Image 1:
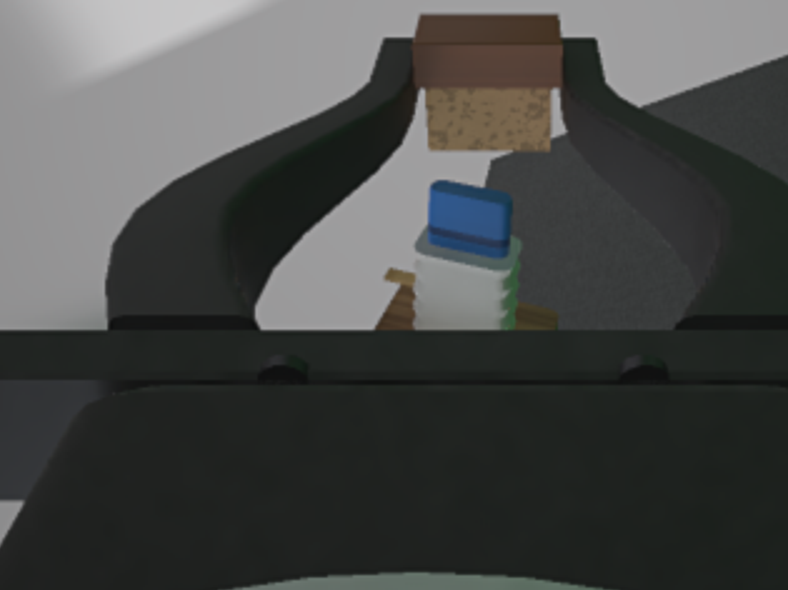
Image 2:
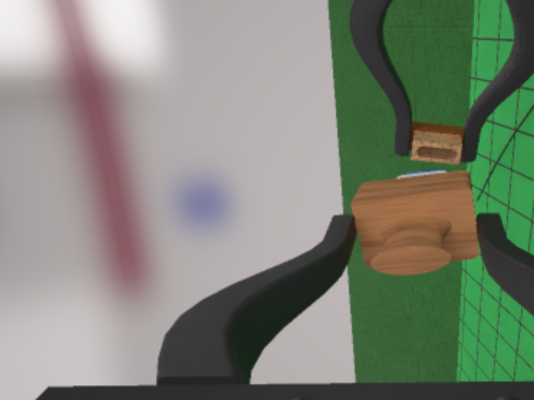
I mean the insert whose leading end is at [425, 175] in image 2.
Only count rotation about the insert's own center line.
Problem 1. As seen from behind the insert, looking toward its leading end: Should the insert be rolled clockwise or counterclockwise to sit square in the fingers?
Clockwise
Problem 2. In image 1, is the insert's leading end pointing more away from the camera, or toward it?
Toward
